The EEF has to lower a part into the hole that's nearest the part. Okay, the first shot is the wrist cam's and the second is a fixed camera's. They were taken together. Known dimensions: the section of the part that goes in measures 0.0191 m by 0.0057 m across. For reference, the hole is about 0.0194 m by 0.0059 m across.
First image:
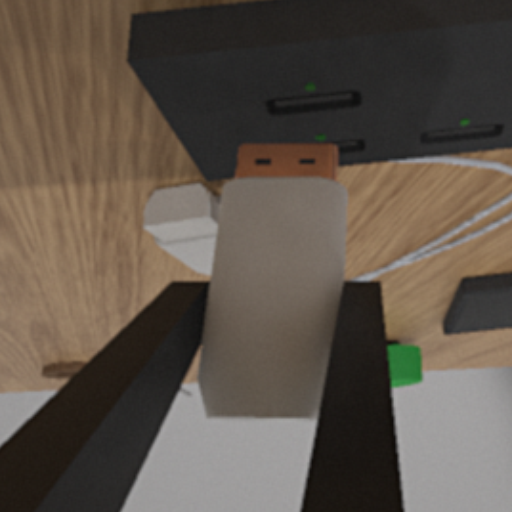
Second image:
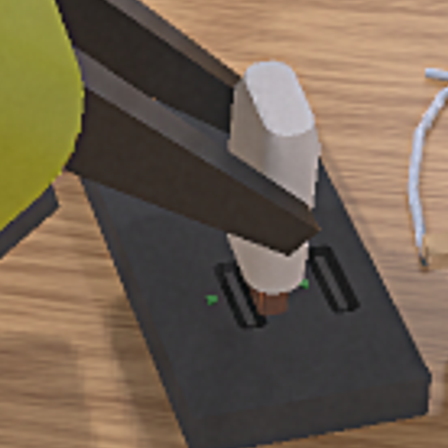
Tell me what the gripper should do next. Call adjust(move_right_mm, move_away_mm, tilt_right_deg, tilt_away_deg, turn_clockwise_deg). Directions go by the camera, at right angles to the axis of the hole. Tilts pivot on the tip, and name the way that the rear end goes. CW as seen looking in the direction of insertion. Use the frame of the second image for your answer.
adjust(-3.5, 4.8, -2, 6, 0)
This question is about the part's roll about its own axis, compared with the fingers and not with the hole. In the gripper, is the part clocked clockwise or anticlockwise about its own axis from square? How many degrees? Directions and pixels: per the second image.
0°
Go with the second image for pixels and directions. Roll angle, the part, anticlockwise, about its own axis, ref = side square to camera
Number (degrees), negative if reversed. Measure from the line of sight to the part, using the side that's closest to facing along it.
22
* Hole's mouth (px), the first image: (313, 103)
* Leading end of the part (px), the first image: (289, 150)
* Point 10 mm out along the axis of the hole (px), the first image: (317, 146)
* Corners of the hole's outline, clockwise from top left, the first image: (263, 100), (361, 89), (362, 106), (268, 116)
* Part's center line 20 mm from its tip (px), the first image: (281, 246)
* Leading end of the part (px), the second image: (259, 277)
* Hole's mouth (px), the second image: (240, 294)
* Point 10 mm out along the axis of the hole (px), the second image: (242, 257)
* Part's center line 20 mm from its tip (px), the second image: (266, 208)
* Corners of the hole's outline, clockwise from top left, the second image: (211, 264), (239, 259), (269, 325), (240, 331)
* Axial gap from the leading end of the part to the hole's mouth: 9.3 mm
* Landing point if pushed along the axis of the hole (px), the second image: (257, 312)
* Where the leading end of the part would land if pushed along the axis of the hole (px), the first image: (287, 111)
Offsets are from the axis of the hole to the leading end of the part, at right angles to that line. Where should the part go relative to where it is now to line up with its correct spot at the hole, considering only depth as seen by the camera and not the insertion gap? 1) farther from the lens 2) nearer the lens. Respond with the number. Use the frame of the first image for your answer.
2
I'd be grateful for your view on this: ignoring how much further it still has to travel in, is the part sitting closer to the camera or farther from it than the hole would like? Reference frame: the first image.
farther
